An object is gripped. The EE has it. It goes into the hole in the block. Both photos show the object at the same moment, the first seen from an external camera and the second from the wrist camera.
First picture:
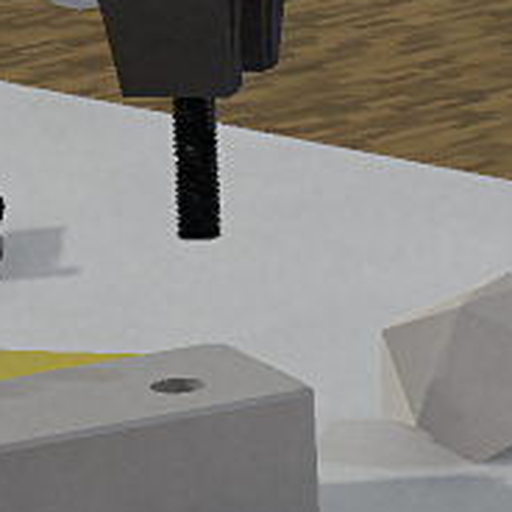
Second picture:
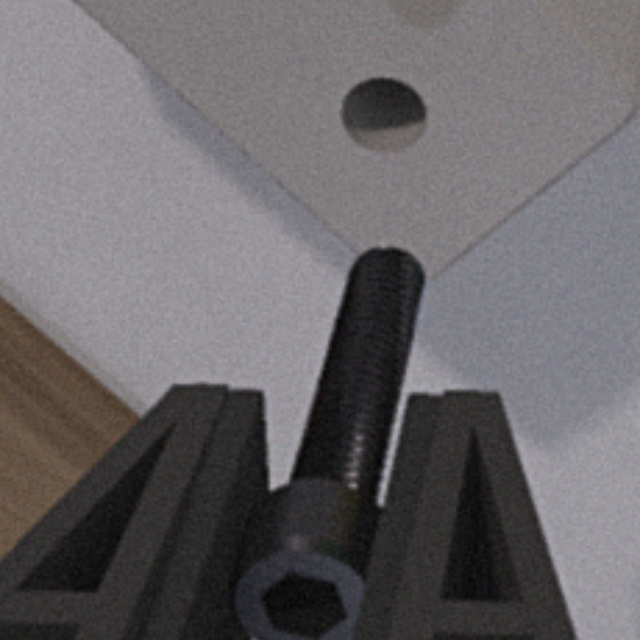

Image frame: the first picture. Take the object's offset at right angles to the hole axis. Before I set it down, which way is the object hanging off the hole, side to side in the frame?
Right
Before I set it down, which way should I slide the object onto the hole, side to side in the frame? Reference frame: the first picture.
Left
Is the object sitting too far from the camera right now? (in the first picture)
Yes
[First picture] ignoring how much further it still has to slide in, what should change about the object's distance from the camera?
make it closer
